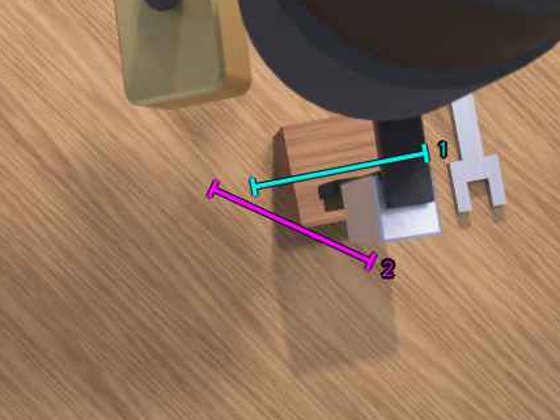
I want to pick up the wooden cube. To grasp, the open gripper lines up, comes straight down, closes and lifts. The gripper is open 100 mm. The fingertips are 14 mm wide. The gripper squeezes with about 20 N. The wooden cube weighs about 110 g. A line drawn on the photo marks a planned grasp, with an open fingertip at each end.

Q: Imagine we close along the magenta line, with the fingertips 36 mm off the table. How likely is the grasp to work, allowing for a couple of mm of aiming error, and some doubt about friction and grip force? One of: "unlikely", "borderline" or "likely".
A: unlikely
